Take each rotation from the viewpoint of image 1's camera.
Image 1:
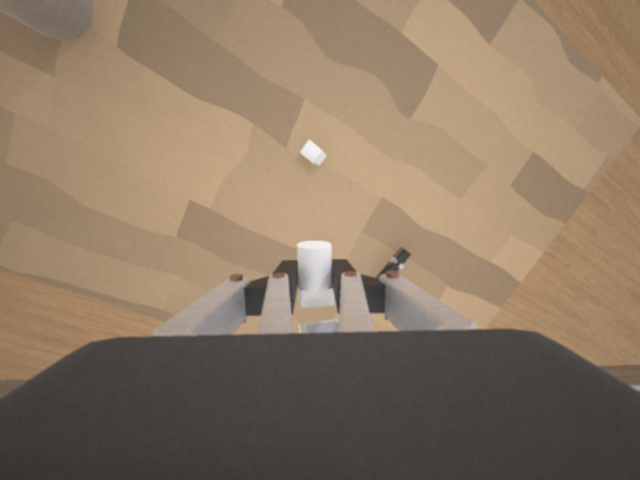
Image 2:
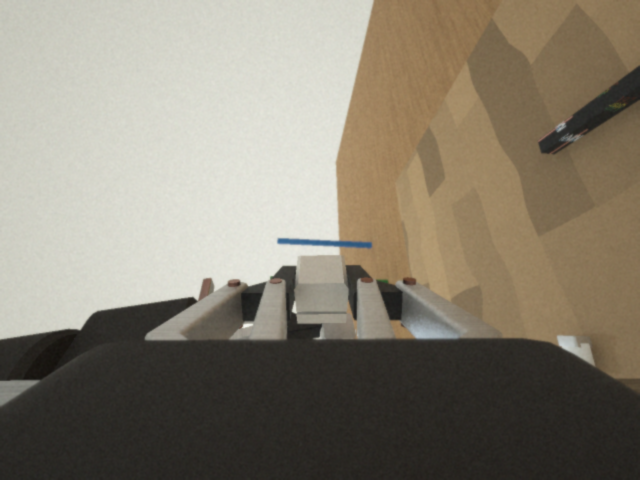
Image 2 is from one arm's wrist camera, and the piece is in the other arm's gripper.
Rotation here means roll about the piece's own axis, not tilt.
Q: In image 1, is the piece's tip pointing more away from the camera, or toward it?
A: Away

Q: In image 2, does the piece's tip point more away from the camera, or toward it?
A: Toward

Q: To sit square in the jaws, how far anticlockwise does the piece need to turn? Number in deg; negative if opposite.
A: -8
